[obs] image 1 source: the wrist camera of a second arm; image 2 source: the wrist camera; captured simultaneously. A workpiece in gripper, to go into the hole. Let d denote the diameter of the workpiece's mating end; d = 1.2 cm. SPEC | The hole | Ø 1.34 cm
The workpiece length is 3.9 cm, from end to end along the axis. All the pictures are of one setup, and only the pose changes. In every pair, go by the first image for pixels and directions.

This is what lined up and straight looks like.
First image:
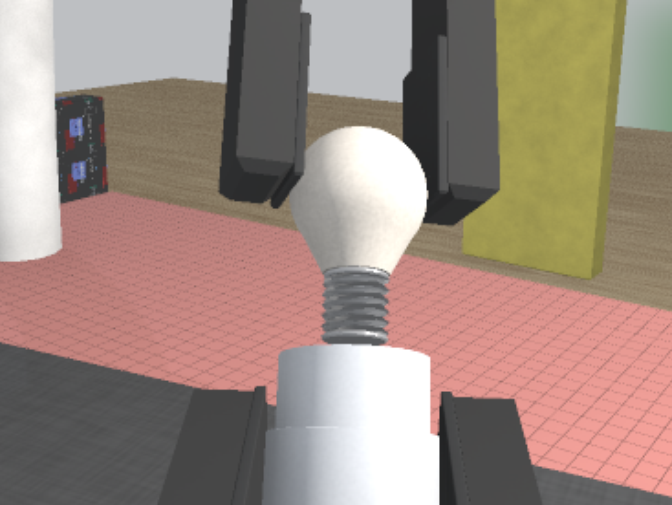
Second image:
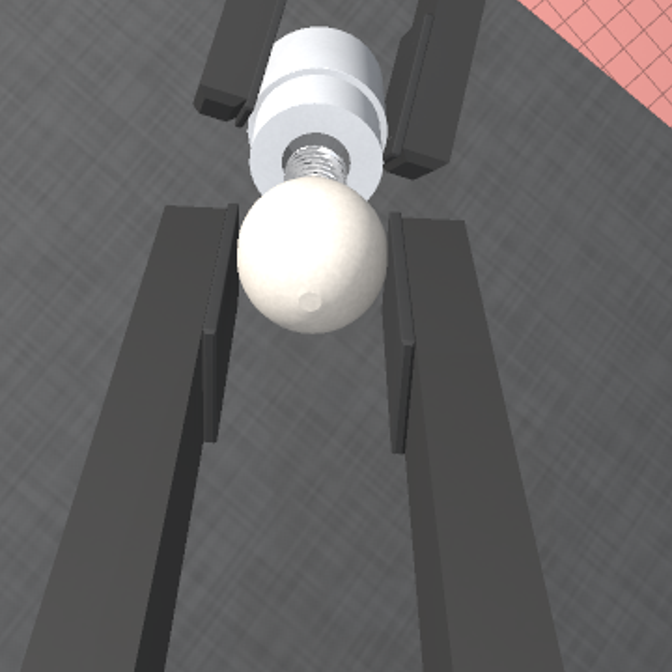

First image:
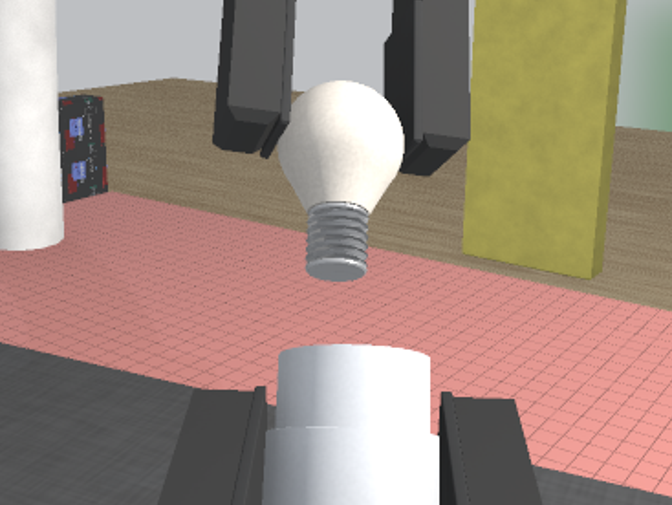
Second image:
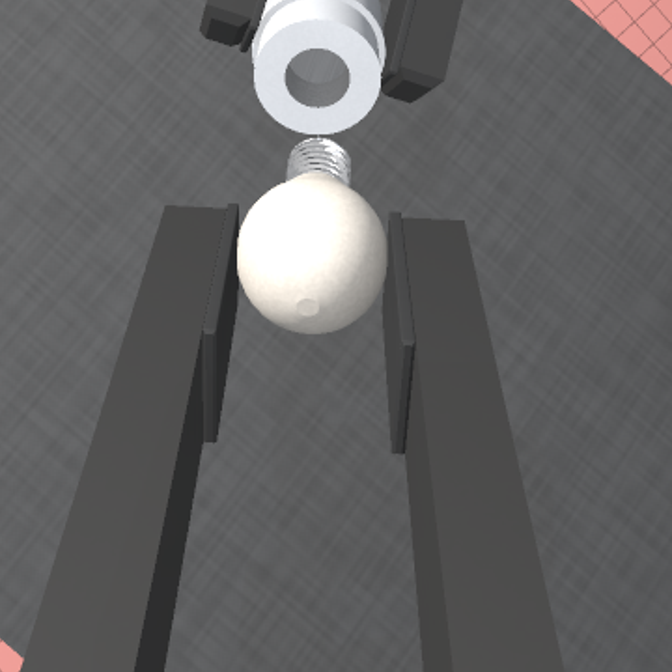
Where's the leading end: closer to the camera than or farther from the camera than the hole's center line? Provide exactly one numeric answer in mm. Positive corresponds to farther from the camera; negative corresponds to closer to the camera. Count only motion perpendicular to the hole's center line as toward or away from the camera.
8.9
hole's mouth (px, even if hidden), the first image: [354, 357]
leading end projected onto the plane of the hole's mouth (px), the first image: [333, 365]
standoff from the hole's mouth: 17.4 mm

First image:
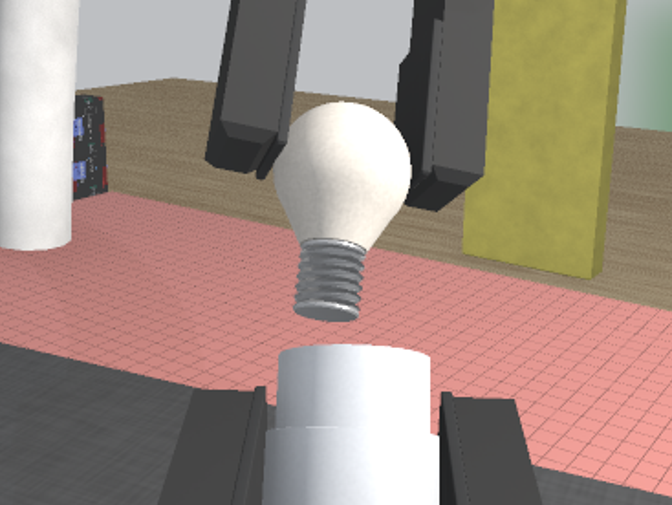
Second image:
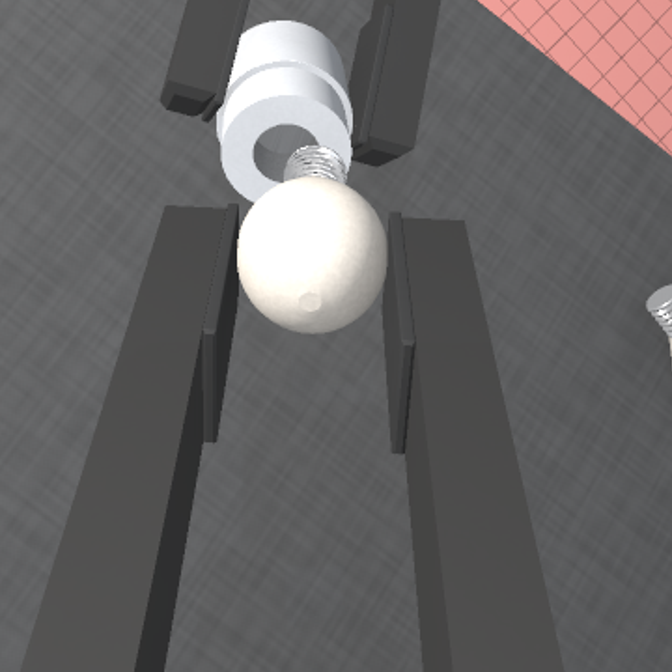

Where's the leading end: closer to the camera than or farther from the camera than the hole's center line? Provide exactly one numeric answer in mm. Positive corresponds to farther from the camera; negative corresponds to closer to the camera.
-1.8
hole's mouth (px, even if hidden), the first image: [354, 357]
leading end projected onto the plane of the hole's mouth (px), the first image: [324, 355]
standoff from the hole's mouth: 7.1 mm

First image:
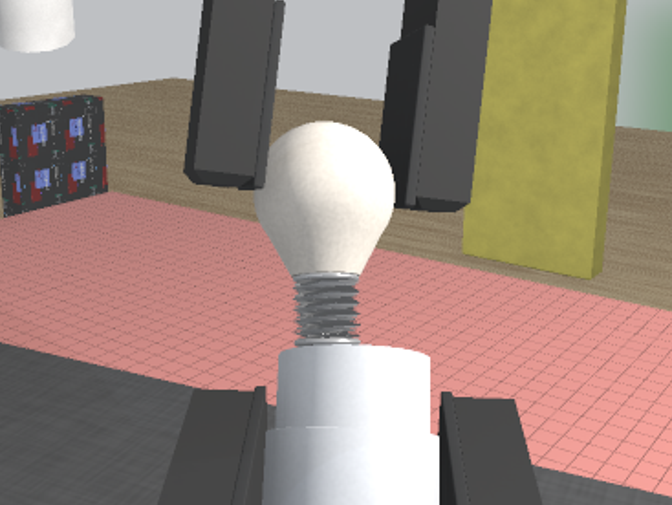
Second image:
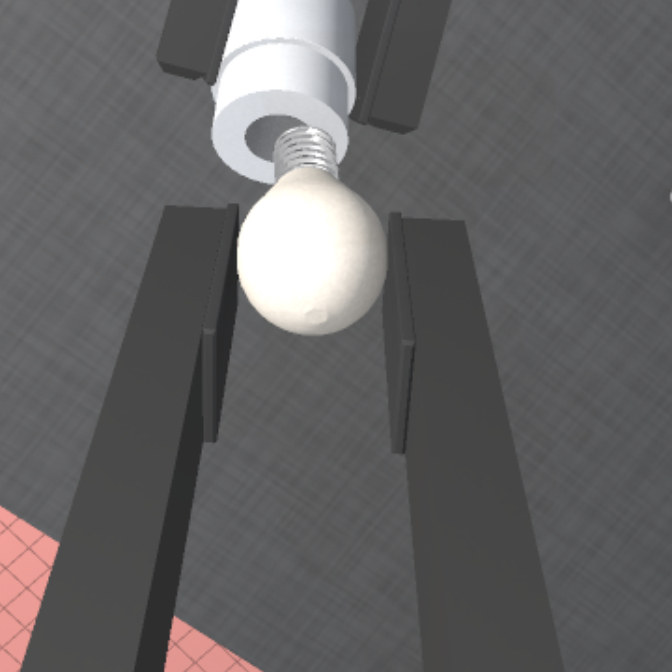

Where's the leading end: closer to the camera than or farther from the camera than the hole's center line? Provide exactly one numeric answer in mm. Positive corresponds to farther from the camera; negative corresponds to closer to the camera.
-1.1
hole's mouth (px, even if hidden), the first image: [354, 357]
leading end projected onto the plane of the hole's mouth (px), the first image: [326, 356]
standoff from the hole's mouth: 1.8 mm
